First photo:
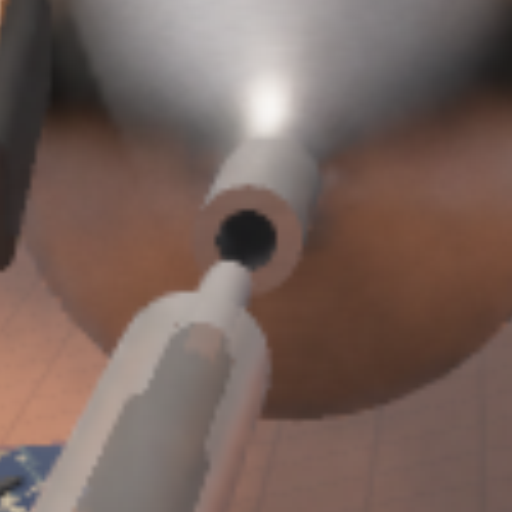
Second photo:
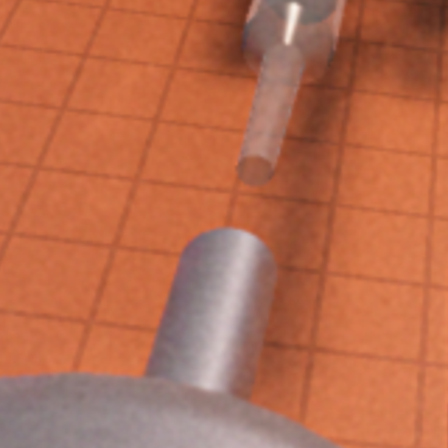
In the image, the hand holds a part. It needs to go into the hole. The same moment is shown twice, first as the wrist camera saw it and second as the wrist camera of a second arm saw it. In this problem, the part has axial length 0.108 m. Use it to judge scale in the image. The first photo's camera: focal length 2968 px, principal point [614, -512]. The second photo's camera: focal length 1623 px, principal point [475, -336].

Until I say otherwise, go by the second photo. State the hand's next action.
It's lined up and straight, so slide it straight in.
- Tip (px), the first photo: [228, 285]
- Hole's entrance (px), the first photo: [246, 240]
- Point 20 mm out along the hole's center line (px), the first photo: [217, 311]
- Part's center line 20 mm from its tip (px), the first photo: [194, 366]
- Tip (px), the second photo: [254, 170]
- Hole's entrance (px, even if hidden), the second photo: [228, 270]
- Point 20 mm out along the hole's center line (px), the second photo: [267, 124]
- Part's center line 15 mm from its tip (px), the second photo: [279, 76]
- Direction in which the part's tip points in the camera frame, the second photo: [-0.03, 0.30, -0.95]
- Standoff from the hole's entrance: 13 mm
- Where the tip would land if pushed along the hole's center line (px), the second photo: [228, 270]
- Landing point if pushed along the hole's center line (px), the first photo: [246, 240]
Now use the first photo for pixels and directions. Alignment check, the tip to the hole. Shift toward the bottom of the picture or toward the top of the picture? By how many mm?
0 mm
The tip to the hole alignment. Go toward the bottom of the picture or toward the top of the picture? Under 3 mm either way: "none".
none
